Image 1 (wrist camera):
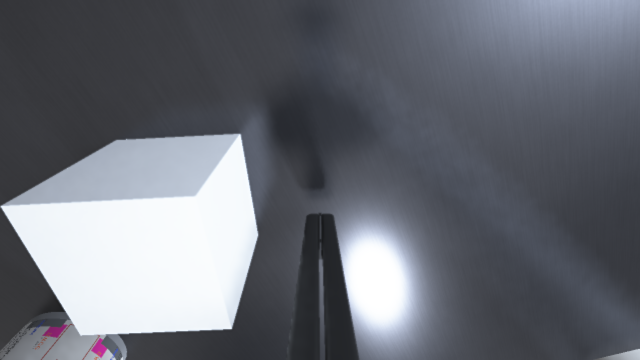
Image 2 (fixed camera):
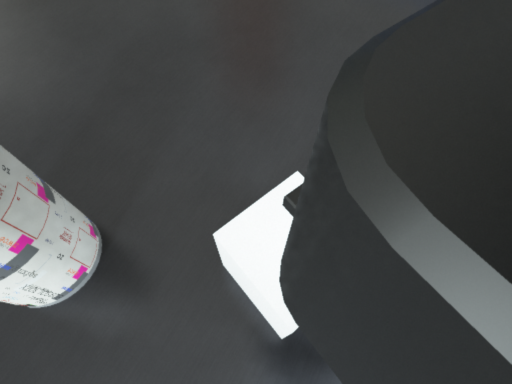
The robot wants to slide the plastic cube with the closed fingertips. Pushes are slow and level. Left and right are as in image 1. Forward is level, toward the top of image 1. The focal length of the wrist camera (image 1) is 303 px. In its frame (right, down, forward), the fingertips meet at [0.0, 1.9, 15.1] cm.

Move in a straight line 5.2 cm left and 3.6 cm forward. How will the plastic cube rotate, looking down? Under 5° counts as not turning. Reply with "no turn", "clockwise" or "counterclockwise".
counterclockwise

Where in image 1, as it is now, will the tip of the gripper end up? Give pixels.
[203, 150]

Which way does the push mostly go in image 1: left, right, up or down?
left

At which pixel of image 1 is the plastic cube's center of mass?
[168, 224]

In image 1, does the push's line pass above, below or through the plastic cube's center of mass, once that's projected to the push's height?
Above it
